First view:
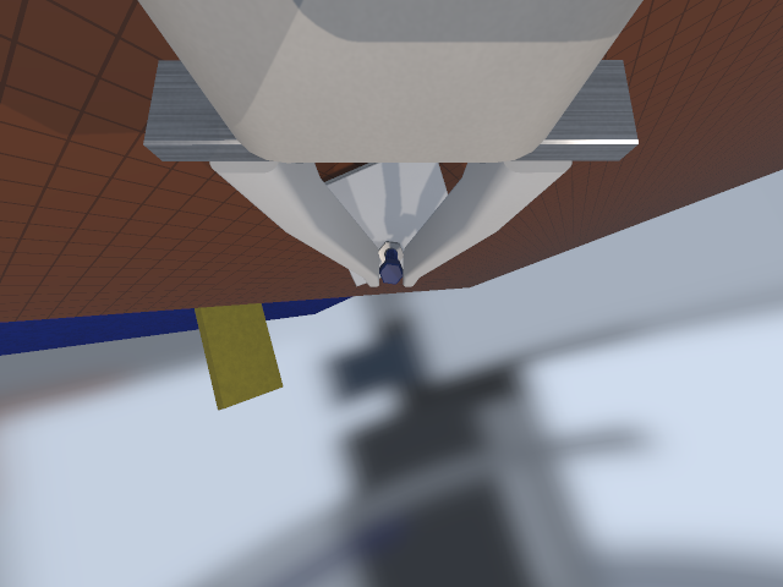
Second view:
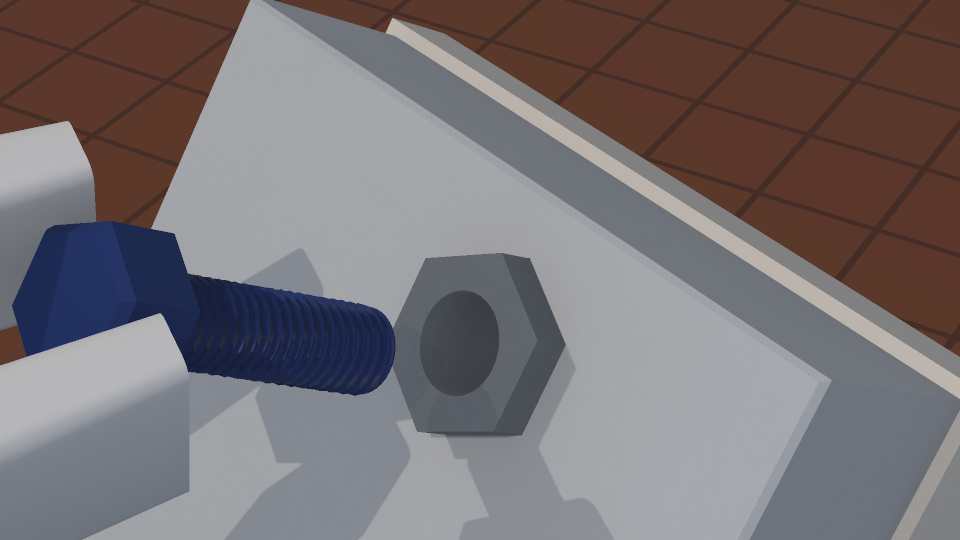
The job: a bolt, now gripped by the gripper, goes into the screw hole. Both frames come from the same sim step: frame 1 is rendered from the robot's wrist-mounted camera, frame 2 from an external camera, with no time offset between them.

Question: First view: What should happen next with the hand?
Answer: Shift the bolt 3 mm away from the camera. Then slide it straight in.

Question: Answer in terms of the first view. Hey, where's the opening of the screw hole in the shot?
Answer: [391, 254]

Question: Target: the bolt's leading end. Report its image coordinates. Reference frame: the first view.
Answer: [391, 254]

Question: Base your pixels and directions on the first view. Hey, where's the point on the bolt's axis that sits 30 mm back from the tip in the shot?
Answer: [391, 271]

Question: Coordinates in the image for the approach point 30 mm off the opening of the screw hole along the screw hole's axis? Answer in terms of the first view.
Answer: [391, 269]

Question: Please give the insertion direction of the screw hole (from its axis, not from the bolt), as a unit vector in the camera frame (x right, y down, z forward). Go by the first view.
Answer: [0.00, -0.42, 0.91]

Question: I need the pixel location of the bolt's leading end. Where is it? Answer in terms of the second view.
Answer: [364, 350]

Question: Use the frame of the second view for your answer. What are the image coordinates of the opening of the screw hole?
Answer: [458, 343]

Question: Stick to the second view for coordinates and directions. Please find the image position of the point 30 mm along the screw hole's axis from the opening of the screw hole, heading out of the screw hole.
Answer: [207, 305]

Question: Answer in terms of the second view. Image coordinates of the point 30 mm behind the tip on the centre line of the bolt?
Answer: [99, 308]

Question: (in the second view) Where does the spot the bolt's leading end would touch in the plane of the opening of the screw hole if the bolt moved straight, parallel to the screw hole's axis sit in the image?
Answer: [436, 360]

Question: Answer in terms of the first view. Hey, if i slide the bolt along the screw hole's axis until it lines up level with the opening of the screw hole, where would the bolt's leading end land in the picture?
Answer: [391, 250]
